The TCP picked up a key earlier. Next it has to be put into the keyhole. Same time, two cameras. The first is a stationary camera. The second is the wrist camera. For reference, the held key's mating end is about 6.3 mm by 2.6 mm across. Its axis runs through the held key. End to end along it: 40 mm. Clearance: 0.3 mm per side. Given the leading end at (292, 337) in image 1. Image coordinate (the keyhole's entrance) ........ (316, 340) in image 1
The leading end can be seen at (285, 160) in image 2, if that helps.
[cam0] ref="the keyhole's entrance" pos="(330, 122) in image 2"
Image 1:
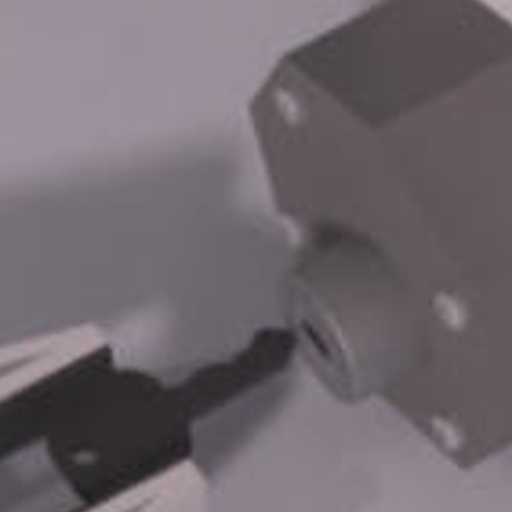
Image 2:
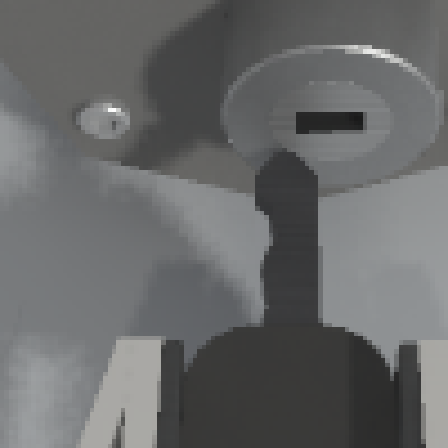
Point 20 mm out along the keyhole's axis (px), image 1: (200, 404)
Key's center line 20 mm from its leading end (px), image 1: (179, 403)
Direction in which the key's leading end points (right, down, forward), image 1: [0.83, -0.45, 0.32]
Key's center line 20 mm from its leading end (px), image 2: (287, 325)
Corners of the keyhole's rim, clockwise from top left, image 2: (295, 112), (366, 110), (365, 132), (296, 133)
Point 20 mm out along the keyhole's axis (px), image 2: (333, 287)
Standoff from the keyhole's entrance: 1.2 mm
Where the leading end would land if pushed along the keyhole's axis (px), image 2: (285, 151)
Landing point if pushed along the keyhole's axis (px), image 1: (299, 333)
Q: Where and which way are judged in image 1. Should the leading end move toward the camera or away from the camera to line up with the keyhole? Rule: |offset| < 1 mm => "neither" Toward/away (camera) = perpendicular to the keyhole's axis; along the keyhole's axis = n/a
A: Toward
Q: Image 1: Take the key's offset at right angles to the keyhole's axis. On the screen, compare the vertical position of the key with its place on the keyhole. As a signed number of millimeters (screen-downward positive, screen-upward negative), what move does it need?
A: +2.0 mm
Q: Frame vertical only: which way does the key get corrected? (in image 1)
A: Toward the bottom
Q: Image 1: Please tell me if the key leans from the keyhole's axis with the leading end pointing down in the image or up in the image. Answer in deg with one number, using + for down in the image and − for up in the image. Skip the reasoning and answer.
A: -1
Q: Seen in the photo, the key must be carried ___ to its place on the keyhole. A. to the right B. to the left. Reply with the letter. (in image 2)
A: A
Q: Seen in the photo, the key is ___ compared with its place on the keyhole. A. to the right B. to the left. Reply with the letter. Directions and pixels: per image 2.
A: B
